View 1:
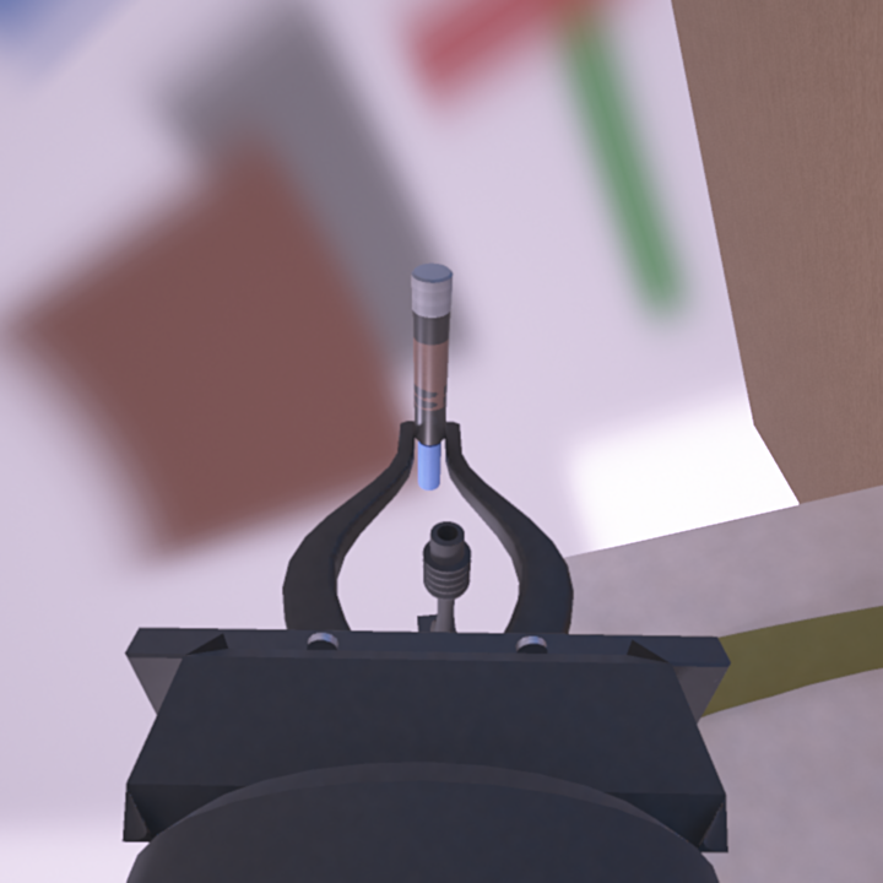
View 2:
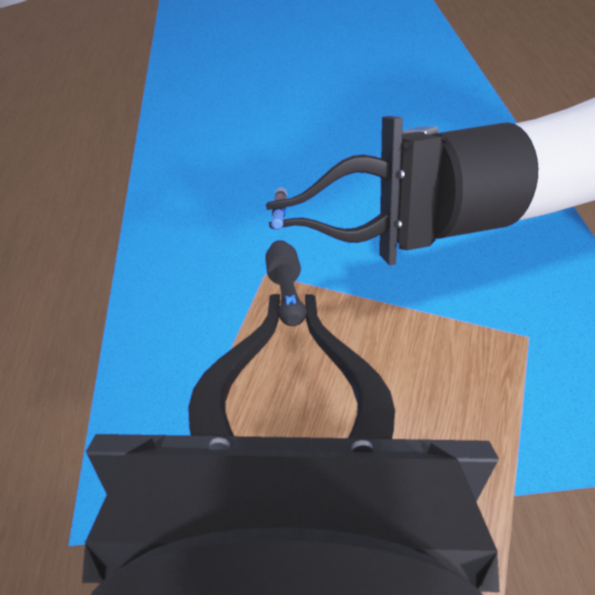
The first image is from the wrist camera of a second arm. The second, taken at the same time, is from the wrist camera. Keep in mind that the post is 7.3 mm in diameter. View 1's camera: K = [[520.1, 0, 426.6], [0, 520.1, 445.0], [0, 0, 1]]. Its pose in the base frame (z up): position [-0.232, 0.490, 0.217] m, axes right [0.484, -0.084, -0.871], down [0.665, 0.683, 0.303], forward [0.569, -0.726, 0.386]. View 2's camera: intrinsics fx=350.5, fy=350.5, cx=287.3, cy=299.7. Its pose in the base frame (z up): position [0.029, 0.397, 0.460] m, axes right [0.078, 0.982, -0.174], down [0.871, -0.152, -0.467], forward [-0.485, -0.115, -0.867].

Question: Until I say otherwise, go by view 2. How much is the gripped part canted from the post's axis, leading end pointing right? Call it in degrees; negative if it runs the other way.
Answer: -7
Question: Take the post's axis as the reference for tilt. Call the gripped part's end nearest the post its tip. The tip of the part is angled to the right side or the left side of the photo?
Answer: It is angled to the left side.
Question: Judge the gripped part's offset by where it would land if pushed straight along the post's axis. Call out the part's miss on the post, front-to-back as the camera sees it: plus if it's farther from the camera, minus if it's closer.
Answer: +6.3 mm
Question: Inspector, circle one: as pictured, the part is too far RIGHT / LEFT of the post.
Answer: Right
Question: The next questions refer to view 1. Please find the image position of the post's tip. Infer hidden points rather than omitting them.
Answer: (429, 485)
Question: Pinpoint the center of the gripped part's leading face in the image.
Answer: (447, 532)
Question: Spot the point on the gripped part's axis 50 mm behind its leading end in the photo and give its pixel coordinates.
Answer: (445, 616)
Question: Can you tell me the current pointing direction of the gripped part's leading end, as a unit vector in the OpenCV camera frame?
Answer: [-0.01, -0.80, -0.59]
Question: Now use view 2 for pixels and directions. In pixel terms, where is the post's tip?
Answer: (277, 225)
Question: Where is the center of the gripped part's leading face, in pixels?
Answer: (279, 249)
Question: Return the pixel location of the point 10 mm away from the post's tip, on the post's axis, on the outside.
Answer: (276, 230)
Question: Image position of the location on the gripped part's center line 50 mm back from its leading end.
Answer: (288, 292)
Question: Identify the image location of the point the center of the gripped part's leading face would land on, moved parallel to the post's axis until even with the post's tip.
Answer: (281, 234)
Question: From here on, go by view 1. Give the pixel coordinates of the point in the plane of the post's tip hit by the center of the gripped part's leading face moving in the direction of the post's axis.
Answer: (449, 489)
